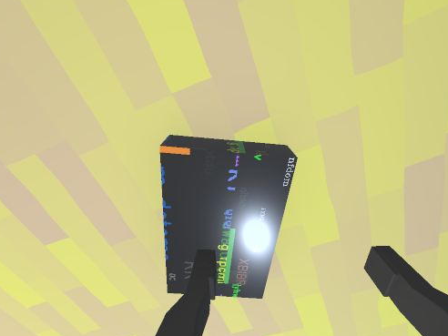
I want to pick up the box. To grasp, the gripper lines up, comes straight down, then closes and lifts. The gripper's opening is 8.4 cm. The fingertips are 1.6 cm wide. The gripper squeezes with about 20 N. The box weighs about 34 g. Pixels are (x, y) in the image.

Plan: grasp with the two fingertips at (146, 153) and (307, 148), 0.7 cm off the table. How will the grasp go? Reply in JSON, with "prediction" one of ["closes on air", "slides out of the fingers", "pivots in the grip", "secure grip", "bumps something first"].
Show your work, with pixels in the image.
Way in: clear.
The fingers overlap it by 1.4 cm from their tips.
Width at the pads: 6.4 cm
Once gripped, the pads press on it head-on.
Weight: about 34 g
Center of mass: (221, 226), 4.6 cm horizontally from the middle of where it's gripped
The pads can hold that.
Answer: {"prediction": "secure grip"}
